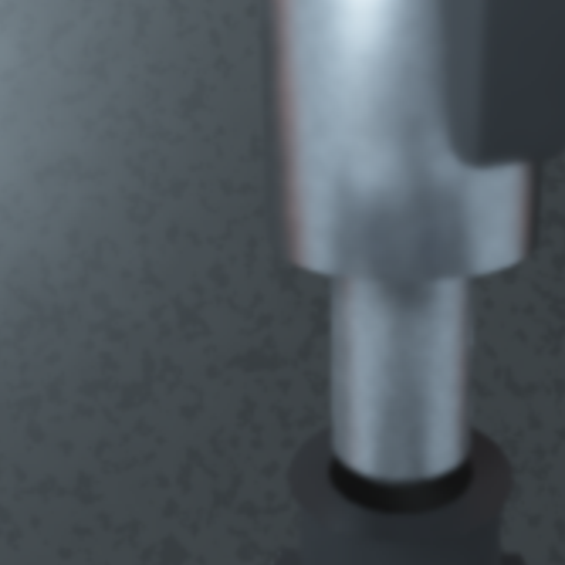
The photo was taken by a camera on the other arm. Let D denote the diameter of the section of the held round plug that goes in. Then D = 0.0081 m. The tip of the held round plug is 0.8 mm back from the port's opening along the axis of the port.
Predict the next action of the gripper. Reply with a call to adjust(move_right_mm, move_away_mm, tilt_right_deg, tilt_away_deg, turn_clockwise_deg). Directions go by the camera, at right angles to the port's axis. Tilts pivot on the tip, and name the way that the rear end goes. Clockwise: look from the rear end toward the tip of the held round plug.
adjust(0.0, 0.0, 0, 0, 0)
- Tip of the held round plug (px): [401, 457]
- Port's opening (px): [400, 470]
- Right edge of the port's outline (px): [473, 471]
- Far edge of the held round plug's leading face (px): [401, 431]
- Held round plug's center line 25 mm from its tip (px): [403, 32]
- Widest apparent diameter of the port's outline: 145 px
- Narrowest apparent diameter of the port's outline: 84 px
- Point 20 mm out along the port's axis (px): [402, 139]
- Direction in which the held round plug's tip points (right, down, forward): [0.00, 0.98, 0.22]
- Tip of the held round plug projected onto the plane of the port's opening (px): [401, 470]
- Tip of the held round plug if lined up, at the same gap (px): [400, 457]
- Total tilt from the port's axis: 0°
